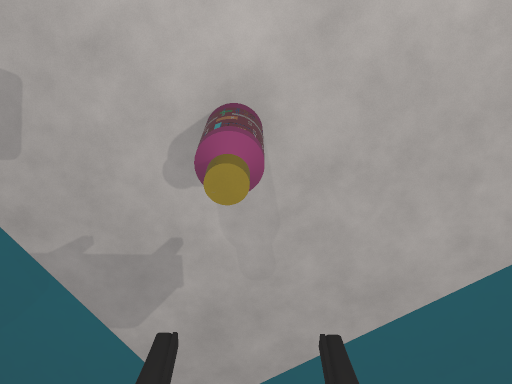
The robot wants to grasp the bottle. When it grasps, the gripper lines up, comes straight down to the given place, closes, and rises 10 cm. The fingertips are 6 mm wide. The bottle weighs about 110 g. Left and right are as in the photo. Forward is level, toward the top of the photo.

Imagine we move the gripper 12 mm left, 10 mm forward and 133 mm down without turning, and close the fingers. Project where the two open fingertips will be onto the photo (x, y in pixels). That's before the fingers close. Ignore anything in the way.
(191, 173) and (272, 174)

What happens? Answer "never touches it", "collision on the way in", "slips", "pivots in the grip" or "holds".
holds

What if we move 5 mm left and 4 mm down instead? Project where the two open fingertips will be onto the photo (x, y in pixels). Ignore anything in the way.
(167, 330) and (304, 331)
